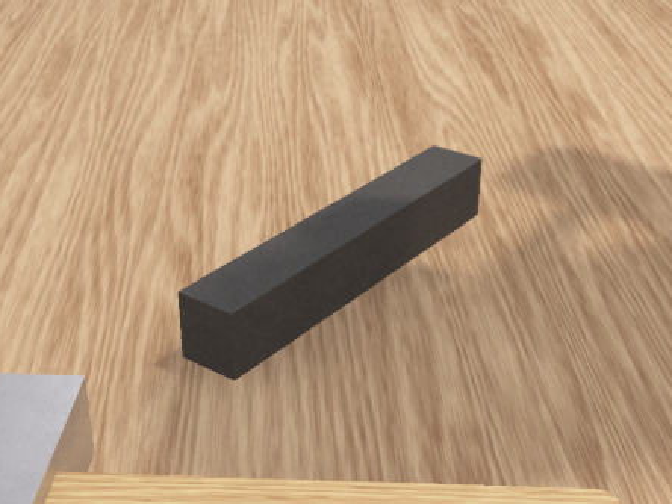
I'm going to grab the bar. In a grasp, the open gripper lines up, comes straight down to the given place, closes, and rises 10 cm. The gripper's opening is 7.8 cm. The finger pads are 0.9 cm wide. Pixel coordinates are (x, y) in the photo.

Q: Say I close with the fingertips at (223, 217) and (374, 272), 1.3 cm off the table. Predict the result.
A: It's held firmly, and lifts cleanly.
